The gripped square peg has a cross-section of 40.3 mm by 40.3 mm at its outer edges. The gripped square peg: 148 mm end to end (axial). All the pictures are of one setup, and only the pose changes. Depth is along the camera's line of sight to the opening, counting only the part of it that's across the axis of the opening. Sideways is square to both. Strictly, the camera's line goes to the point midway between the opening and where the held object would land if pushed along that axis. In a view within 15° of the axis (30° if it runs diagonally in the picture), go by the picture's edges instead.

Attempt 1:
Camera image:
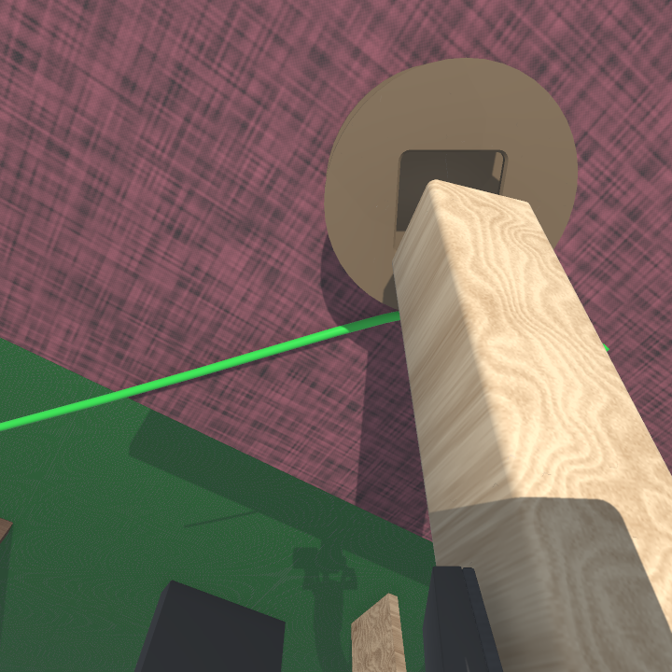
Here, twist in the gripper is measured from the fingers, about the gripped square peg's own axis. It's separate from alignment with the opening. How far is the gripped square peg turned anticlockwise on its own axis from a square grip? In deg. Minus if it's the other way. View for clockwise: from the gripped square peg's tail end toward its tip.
-15
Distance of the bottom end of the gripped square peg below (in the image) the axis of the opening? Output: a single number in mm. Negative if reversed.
6.9
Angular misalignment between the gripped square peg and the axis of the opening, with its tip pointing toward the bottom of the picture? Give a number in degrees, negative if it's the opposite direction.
-20
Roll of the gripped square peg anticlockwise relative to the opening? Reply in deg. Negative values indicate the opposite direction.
-15

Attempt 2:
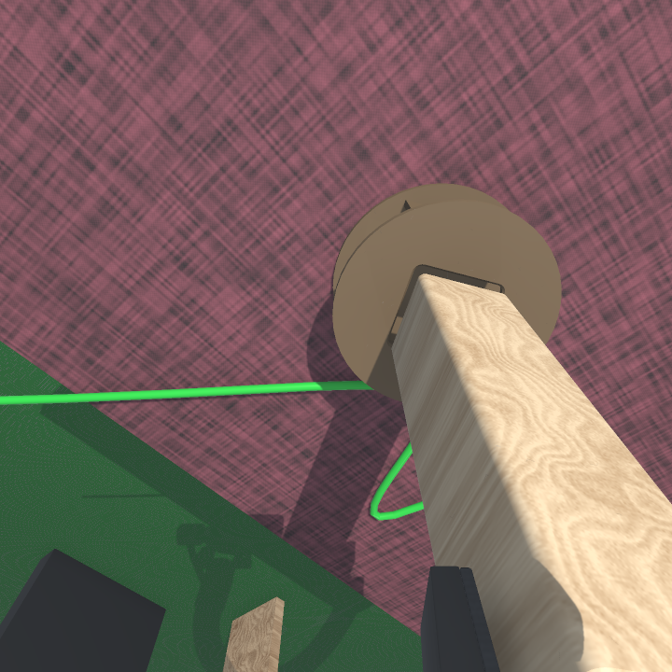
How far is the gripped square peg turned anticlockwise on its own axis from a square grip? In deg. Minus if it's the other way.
-15
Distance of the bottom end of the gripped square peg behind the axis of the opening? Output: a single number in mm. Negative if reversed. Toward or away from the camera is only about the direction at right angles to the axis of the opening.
0.1
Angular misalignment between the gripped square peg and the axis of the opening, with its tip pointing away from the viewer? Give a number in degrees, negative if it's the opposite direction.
0
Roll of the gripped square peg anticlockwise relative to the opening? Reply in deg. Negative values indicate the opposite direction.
0

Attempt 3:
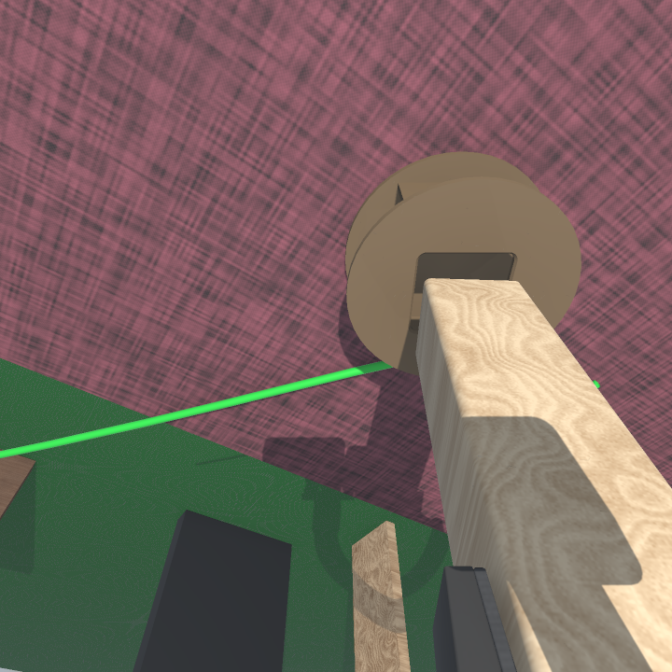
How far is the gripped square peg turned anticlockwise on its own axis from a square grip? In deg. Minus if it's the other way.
-1
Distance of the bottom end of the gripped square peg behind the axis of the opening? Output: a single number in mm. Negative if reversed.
6.8
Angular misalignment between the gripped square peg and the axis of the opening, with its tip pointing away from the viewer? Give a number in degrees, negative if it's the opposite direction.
9
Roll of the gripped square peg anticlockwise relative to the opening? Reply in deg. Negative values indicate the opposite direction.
0

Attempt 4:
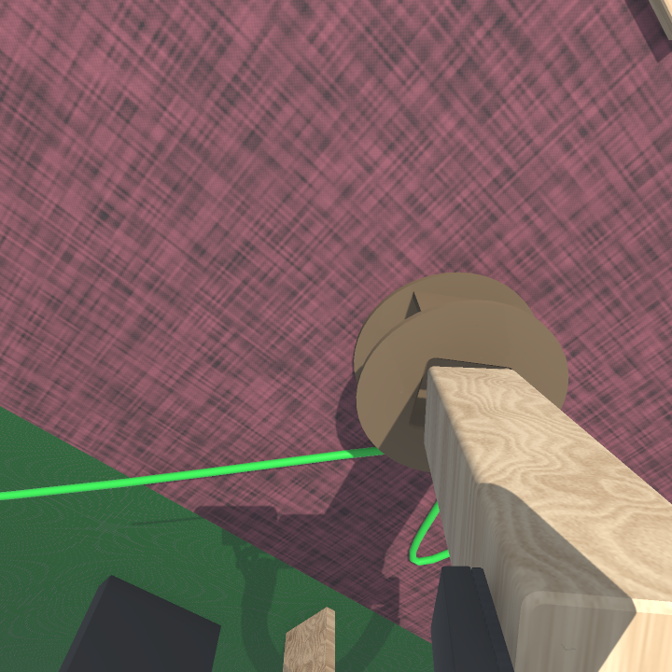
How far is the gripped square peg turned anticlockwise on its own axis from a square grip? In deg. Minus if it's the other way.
-1
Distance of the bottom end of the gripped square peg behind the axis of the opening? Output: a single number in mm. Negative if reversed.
-0.4
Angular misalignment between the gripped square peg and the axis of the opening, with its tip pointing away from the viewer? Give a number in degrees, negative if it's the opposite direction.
20
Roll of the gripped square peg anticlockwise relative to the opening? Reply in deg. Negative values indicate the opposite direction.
9

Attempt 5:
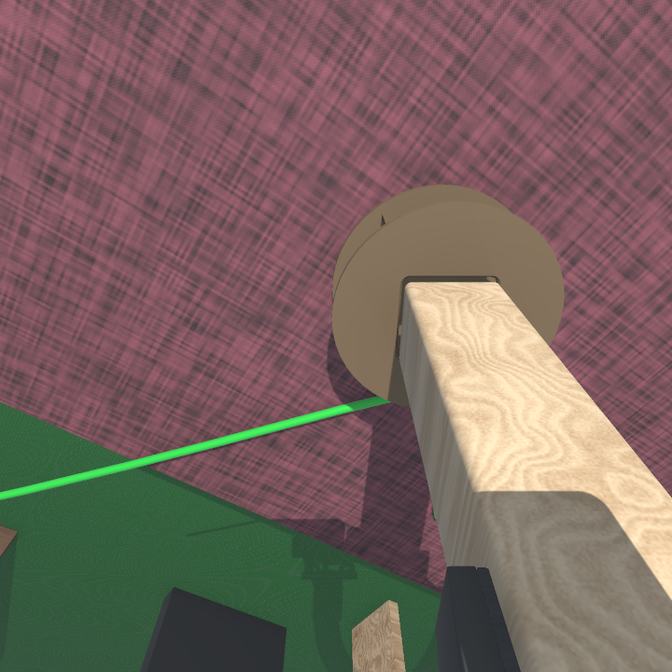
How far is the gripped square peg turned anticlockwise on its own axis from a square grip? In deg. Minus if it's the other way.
0
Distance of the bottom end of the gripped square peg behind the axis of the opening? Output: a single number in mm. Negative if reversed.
0.0
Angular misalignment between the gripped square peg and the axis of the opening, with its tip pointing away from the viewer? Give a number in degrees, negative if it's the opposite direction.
0
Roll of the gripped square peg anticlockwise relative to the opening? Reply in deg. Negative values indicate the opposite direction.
0

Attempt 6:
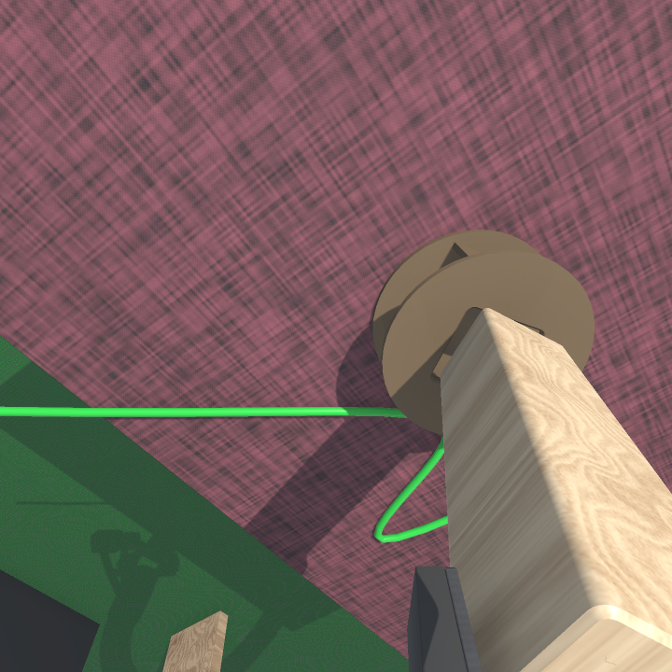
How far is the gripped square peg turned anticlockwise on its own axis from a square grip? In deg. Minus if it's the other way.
-25
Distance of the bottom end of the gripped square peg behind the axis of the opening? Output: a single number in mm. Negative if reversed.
-2.4
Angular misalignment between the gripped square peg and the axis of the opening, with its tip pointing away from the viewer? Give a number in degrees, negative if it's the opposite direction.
15
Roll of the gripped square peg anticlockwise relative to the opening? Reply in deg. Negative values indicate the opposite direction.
-4

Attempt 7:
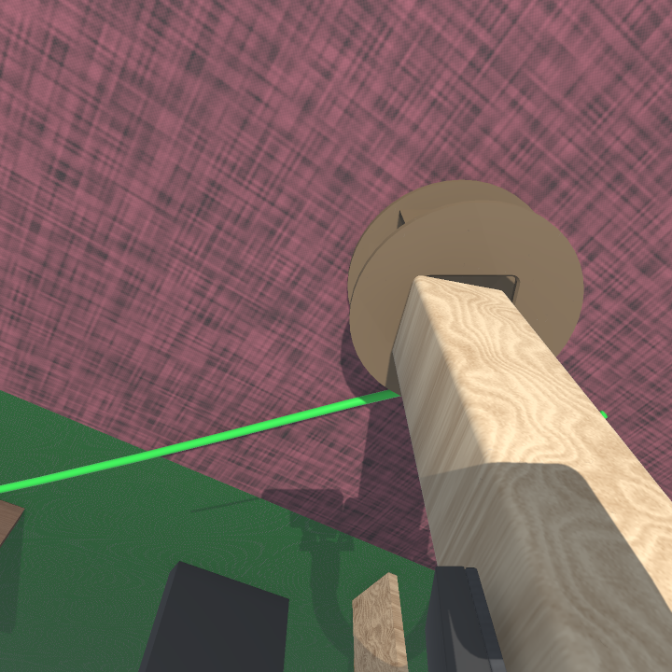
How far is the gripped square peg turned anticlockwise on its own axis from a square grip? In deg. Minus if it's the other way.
-11
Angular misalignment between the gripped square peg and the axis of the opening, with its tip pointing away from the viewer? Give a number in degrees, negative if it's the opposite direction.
3
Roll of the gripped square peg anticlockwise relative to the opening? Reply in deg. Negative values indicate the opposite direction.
-11

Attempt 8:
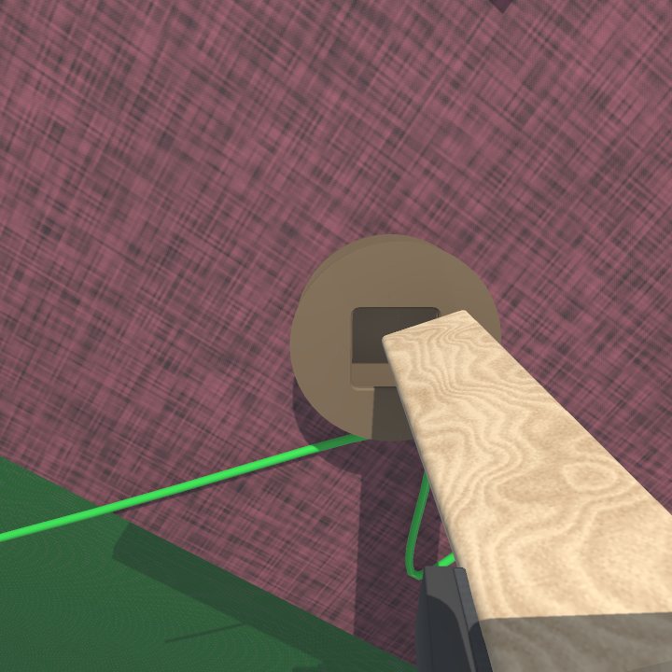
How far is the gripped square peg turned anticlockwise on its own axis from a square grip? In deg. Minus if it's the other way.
19
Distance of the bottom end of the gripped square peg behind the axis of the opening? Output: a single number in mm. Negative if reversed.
8.0
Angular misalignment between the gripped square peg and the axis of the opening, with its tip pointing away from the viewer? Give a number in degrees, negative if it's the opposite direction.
-3
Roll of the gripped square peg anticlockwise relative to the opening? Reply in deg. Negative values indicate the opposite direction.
19
